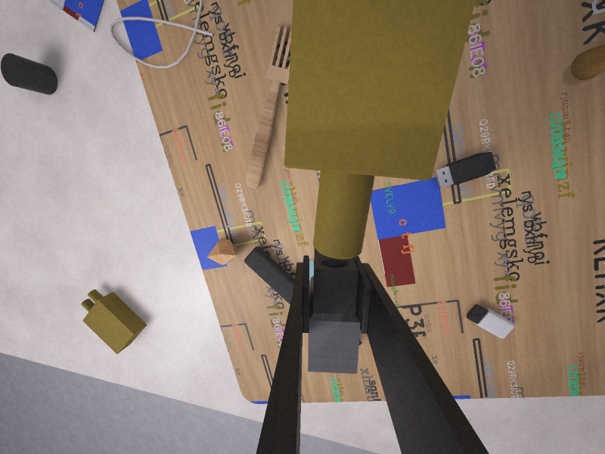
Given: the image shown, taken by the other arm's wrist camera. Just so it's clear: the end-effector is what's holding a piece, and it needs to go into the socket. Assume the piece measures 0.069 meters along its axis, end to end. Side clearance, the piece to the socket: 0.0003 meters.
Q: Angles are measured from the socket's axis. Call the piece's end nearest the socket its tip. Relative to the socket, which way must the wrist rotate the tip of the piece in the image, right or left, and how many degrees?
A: Right, 5 degrees

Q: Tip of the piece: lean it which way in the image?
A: Right

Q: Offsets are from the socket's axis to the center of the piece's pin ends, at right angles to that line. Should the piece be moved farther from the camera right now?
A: Yes

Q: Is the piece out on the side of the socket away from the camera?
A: No

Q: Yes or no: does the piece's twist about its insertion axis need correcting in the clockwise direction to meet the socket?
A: No

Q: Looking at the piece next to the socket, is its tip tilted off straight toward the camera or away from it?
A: Its tip is tilted off away from the camera.

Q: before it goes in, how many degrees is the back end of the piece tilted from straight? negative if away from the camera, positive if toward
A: +5°

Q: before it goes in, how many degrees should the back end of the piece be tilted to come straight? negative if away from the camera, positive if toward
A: -5°
